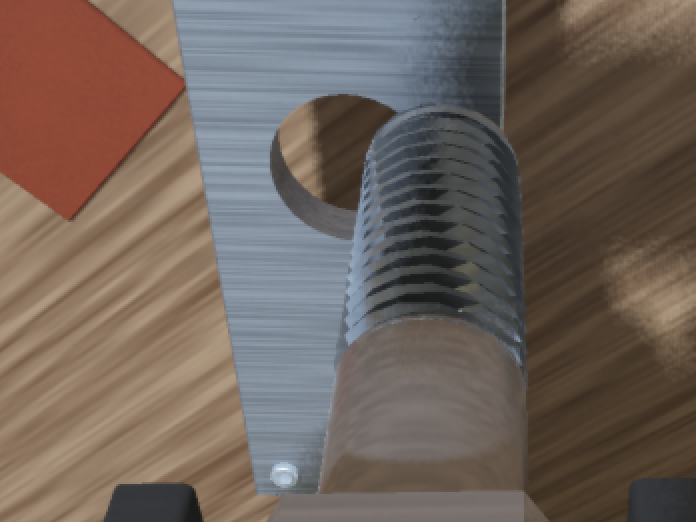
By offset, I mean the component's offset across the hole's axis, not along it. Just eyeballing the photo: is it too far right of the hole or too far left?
It's too far right.
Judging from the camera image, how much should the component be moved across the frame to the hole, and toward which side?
11.6 mm toward the left
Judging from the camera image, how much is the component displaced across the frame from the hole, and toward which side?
11.6 mm toward the right
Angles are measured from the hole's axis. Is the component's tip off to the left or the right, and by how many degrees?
The left, 2°
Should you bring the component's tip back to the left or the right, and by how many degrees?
The right, 2°
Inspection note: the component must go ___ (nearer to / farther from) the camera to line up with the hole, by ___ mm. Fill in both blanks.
Farther from, 6.1 mm
